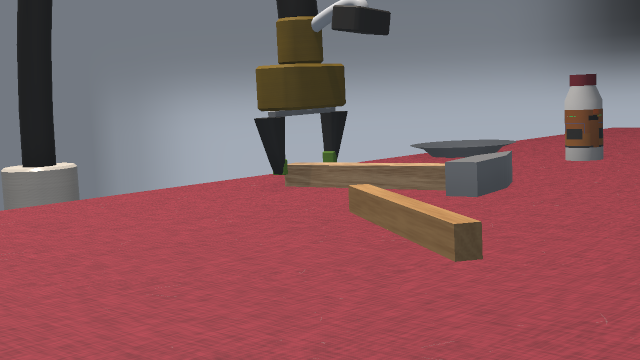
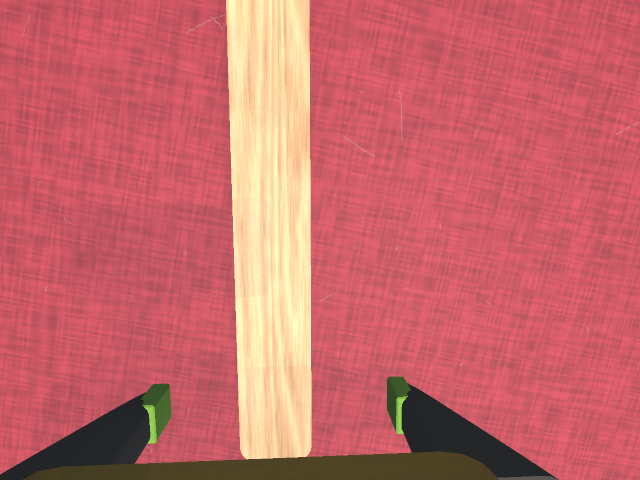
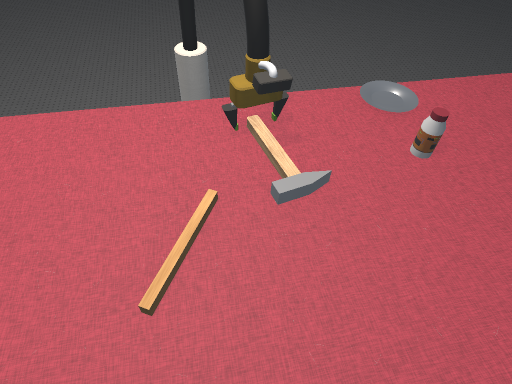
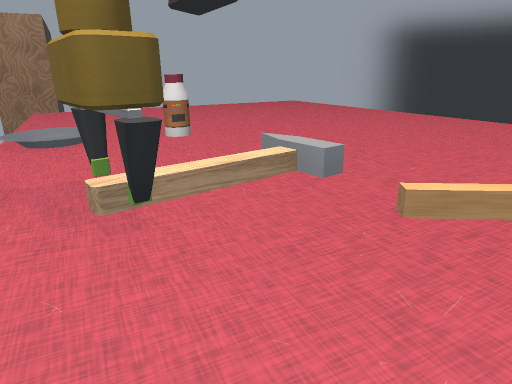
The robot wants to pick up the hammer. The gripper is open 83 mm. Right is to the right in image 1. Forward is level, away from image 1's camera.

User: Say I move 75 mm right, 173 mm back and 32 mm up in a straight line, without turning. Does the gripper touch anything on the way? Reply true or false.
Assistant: false
